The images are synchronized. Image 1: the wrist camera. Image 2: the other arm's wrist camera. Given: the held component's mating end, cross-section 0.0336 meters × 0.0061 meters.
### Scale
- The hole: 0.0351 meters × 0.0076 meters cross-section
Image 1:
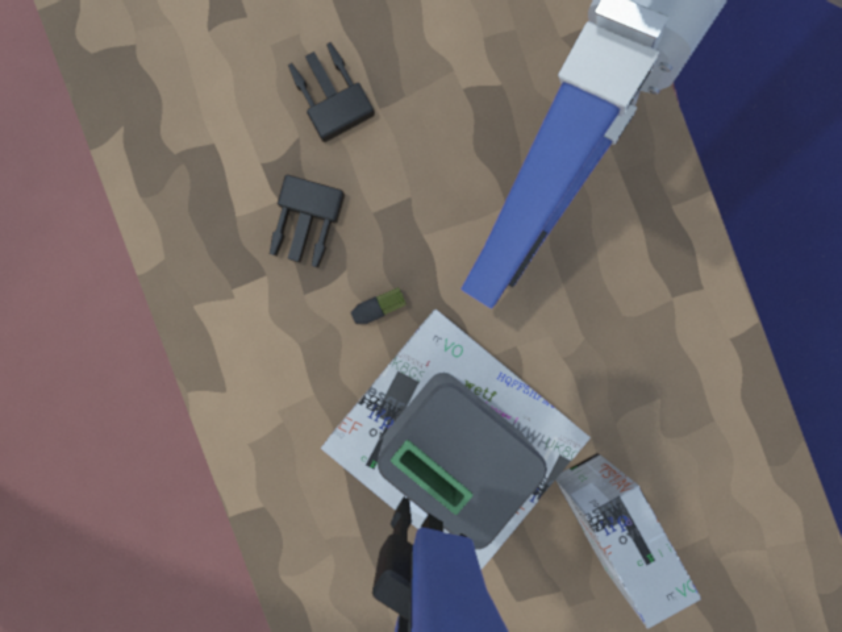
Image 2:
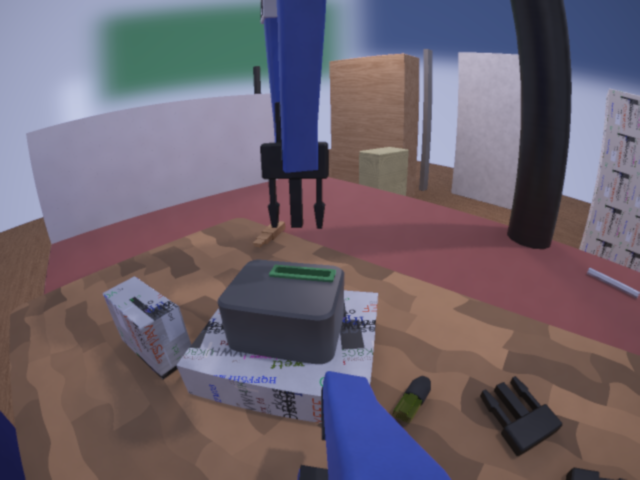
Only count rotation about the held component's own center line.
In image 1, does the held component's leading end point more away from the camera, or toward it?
away
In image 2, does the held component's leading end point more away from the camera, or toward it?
away
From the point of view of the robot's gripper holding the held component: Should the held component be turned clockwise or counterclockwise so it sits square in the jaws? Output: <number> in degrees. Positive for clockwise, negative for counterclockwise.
-20
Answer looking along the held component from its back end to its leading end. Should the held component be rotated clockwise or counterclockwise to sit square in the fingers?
counterclockwise
